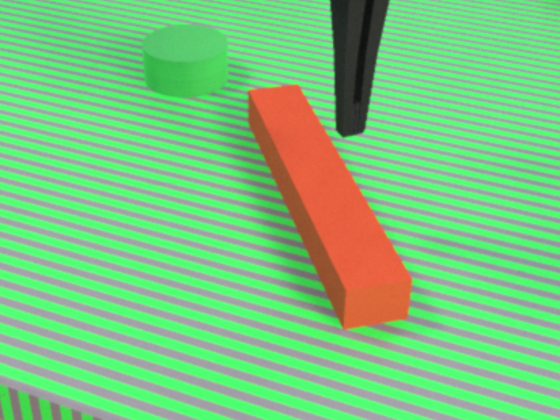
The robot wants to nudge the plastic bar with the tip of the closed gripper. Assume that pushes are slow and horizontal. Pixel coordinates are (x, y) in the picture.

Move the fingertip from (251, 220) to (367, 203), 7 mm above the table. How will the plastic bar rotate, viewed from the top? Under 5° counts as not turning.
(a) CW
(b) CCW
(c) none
b
